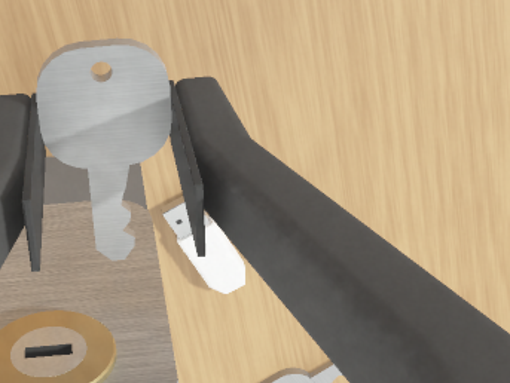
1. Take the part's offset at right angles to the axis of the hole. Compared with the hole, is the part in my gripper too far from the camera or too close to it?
It's too far from the camera.

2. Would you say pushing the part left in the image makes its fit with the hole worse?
No
